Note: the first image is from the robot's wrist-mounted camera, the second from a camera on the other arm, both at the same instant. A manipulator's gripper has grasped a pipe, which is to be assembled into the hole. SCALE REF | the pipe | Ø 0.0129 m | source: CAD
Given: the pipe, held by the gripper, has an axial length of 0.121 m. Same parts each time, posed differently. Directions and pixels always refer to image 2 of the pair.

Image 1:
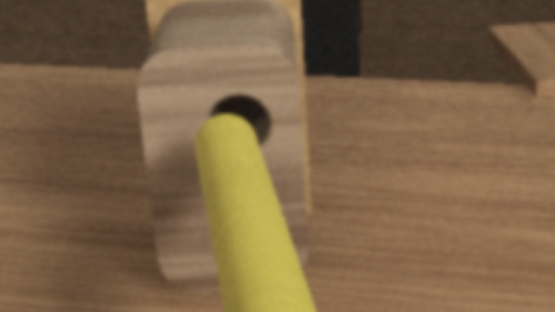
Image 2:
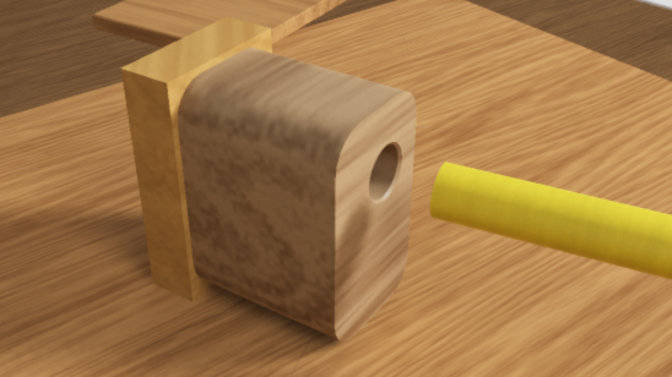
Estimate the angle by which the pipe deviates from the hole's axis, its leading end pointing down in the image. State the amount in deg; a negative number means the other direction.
+4.5

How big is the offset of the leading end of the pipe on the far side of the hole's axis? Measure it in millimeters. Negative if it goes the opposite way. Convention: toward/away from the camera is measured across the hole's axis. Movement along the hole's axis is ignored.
-3

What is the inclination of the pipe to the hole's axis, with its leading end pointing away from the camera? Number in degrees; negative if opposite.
-6.1

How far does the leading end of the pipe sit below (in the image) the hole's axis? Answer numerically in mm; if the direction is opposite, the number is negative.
0

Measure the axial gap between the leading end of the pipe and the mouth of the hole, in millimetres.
15 mm

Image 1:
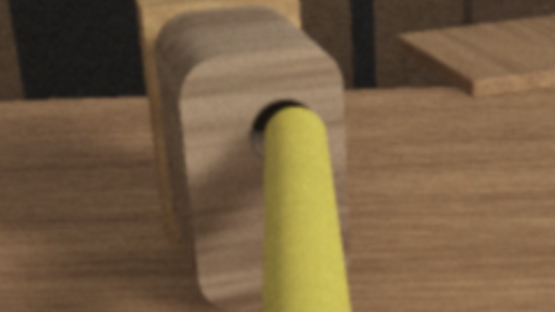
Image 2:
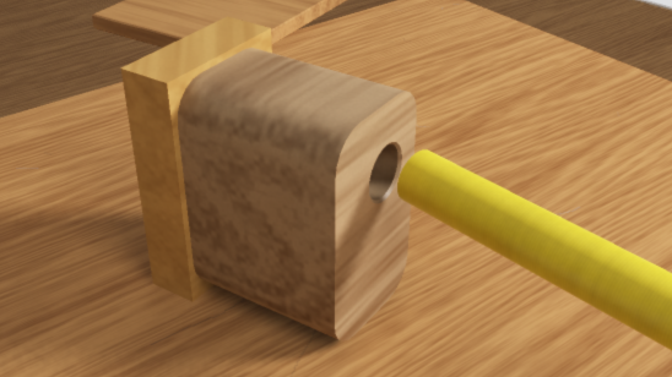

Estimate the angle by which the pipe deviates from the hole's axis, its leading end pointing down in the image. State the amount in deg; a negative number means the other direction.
-8.2

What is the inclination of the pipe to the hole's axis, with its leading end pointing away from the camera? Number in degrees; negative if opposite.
+10.0

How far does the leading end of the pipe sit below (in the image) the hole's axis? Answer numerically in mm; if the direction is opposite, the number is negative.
-2

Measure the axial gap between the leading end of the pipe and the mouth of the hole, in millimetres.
8 mm

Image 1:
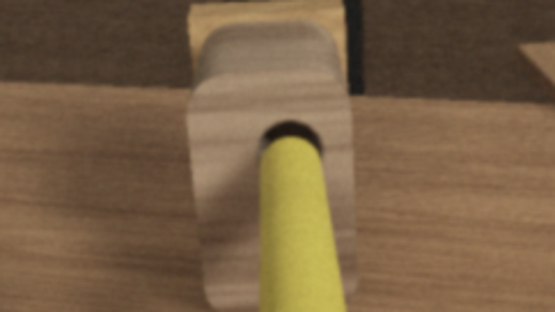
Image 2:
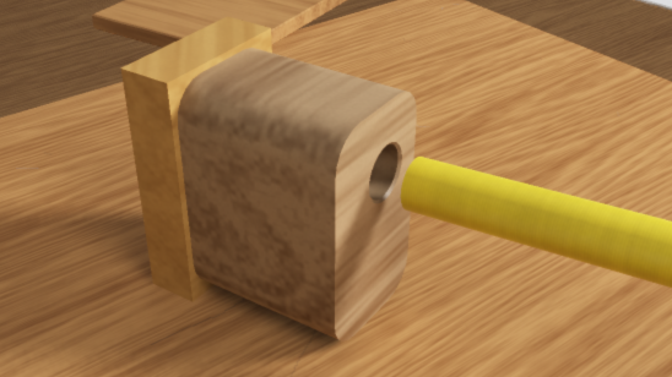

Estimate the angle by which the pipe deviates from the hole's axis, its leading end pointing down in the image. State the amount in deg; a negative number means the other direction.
+2.9

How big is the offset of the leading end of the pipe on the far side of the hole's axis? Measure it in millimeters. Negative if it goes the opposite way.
0

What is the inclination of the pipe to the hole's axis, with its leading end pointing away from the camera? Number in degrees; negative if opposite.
+1.3

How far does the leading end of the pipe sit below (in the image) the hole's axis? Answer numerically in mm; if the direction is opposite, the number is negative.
0

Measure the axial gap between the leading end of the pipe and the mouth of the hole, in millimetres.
8 mm

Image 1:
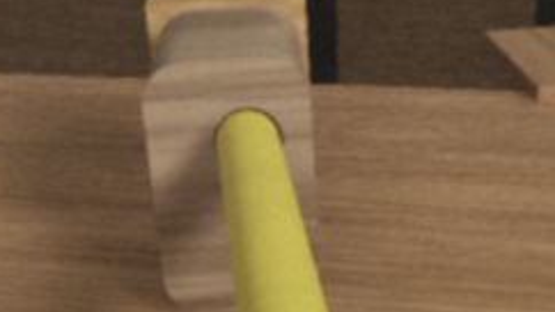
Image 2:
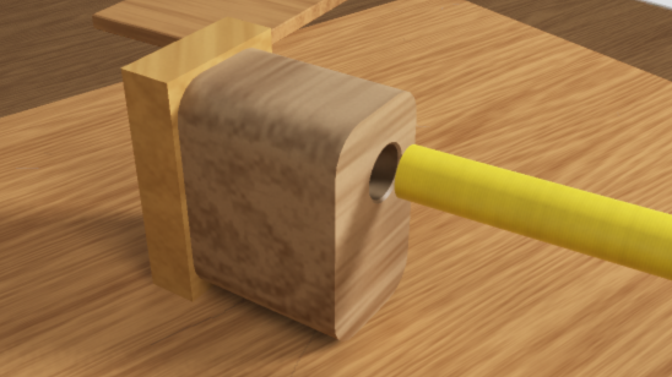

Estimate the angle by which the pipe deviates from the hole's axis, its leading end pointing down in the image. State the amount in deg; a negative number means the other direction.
+2.1

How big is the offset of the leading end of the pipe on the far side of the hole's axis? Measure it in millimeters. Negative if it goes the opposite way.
-1

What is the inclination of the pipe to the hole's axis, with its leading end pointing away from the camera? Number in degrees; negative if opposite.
-3.1

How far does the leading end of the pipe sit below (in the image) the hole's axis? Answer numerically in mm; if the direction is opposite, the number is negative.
-2

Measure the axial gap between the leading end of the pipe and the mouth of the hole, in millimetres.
6 mm
